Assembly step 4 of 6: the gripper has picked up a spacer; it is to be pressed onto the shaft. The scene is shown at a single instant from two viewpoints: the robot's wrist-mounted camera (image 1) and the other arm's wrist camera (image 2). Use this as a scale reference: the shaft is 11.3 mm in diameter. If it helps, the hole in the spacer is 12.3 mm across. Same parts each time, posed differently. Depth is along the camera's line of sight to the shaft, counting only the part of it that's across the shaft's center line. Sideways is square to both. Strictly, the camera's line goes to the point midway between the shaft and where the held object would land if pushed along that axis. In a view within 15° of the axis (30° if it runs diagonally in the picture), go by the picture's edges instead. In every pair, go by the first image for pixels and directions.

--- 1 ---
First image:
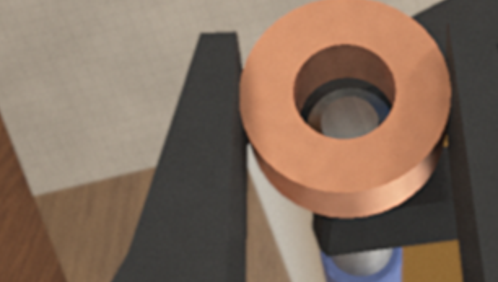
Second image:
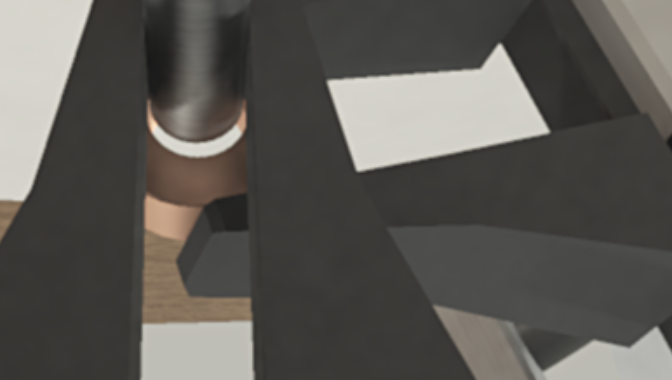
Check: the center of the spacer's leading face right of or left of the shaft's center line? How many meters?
0.0003 m left

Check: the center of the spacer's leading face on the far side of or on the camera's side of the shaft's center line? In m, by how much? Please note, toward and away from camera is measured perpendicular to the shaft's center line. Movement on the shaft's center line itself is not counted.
0.0002 m to the camera's side

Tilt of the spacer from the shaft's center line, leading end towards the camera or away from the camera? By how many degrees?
1° towards

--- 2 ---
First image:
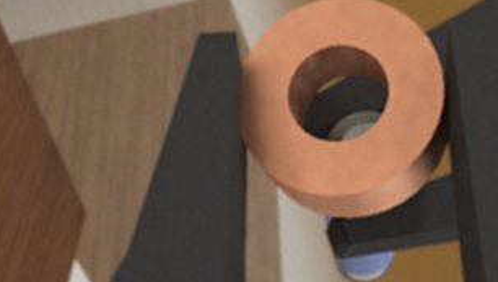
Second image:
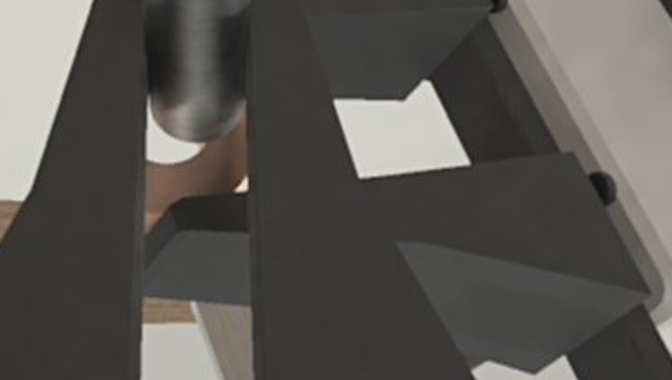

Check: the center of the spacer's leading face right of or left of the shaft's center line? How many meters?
0.0020 m left

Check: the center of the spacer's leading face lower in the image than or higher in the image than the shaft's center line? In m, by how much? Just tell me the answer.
0.0035 m higher

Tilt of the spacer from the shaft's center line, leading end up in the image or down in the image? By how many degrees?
8° down

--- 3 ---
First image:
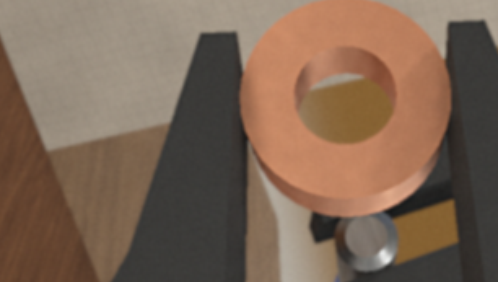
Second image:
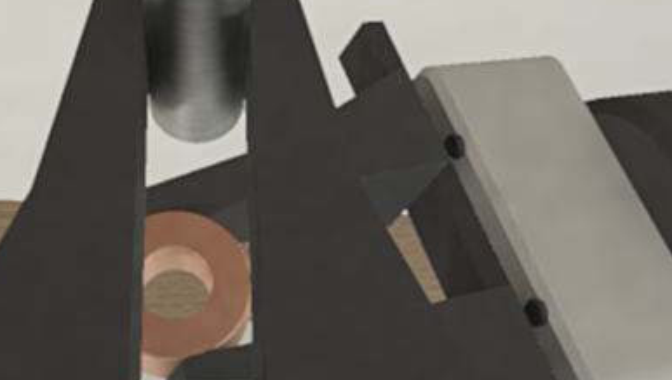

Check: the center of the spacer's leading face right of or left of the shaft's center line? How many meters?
0.0026 m left

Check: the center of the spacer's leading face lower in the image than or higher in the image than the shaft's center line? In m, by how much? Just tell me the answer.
0.0029 m higher

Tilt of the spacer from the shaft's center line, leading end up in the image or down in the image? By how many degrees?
0°

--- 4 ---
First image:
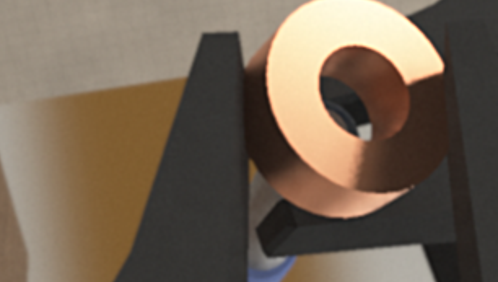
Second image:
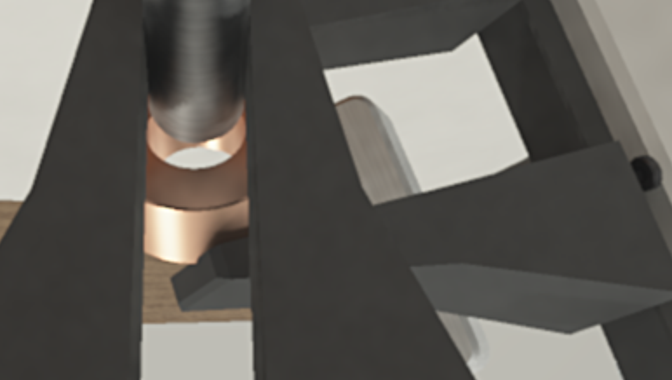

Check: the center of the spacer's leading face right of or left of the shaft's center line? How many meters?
0.0001 m left

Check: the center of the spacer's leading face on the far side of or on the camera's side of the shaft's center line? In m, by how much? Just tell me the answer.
0.0000 m

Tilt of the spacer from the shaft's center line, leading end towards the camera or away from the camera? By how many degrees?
10° towards

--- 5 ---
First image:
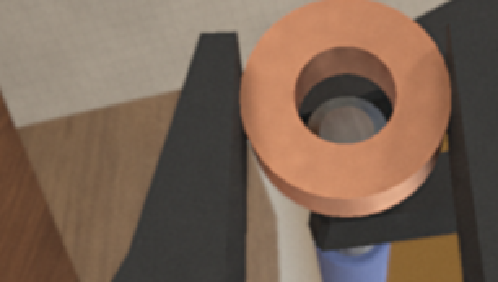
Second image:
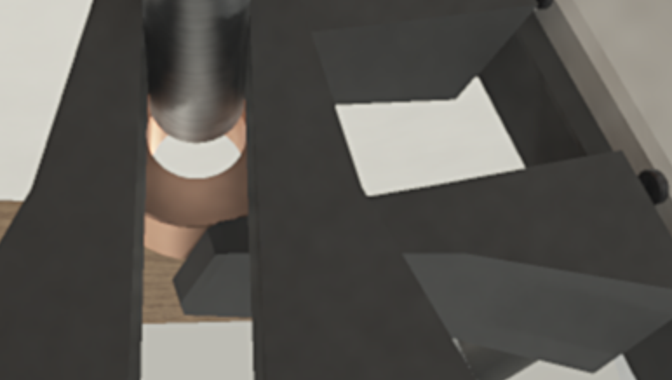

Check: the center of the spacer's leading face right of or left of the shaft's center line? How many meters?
0.0000 m

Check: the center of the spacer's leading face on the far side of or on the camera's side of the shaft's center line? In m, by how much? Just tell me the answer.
0.0000 m

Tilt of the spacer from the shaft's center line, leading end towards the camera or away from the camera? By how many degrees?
0°
